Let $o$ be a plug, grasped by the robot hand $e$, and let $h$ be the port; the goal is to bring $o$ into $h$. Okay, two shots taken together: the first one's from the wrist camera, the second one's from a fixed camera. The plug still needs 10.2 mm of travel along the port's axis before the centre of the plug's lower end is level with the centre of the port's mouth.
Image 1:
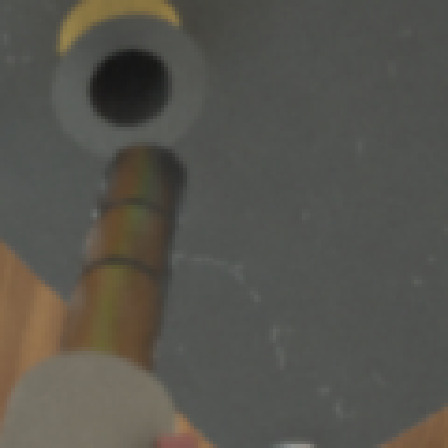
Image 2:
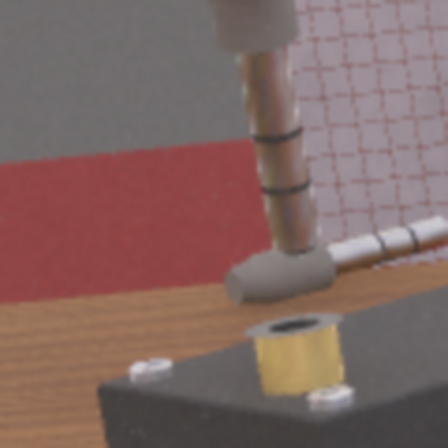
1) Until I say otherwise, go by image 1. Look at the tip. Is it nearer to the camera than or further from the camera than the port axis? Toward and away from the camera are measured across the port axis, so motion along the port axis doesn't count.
further
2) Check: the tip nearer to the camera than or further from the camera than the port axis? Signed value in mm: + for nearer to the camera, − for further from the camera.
-2.2
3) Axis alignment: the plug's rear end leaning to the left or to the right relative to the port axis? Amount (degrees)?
13° left
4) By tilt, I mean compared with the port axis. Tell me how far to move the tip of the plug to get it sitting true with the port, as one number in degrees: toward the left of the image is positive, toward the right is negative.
13°
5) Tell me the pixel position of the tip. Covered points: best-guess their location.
(147, 174)
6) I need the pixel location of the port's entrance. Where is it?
(129, 88)
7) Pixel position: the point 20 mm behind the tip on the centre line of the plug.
(113, 325)
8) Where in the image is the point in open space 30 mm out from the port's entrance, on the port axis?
(177, 295)
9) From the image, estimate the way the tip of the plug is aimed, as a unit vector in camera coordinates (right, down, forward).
[0.19, -0.67, 0.72]
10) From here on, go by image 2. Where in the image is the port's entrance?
(294, 325)
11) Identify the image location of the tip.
(298, 248)
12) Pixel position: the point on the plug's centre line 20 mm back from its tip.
(272, 109)
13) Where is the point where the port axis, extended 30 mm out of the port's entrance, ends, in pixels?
(257, 104)
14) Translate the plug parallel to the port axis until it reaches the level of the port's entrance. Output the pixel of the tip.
(310, 323)
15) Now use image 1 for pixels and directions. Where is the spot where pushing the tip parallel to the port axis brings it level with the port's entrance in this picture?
(133, 112)
